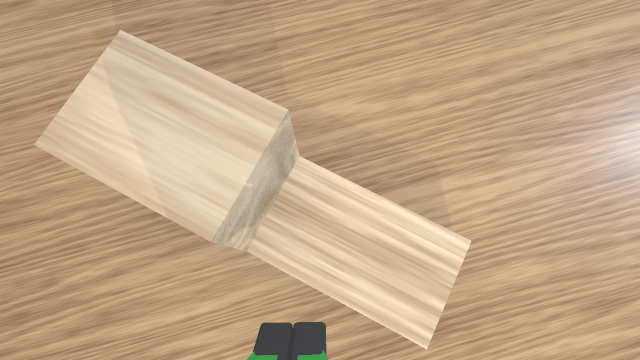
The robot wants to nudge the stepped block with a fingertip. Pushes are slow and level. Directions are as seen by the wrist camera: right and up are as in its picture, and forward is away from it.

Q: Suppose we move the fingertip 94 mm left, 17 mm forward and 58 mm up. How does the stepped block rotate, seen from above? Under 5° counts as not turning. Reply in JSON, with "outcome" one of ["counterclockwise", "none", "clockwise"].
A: {"outcome": "none"}

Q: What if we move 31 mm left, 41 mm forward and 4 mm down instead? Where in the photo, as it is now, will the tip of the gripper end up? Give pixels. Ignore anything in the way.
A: [224, 302]
